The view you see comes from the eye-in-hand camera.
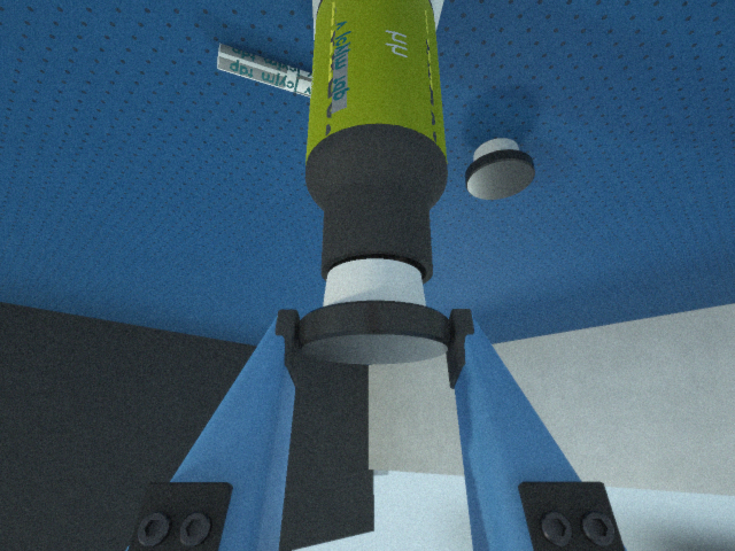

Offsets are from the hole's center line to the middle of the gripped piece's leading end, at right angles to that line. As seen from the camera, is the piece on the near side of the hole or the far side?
near
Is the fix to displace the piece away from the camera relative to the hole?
Yes
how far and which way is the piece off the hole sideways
1 mm left
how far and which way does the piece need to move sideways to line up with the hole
1 mm right
